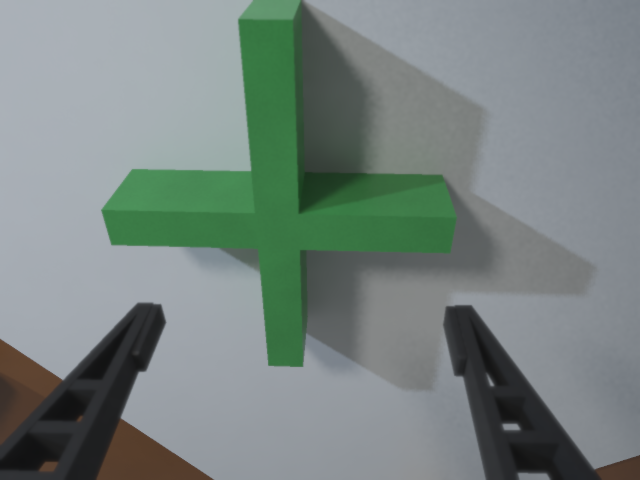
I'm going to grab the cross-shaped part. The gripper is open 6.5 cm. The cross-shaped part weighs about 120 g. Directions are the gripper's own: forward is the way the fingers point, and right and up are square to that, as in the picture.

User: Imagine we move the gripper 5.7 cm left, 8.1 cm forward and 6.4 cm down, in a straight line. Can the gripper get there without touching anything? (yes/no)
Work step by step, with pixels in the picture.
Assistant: Path of the gripper's tip: (302, 313) to (192, 292)
Height above the table: 10.0 cm to 1.9 cm
After 9.8 cm, a finger hits the cross-shaped part at (286, 290).
Answer: no
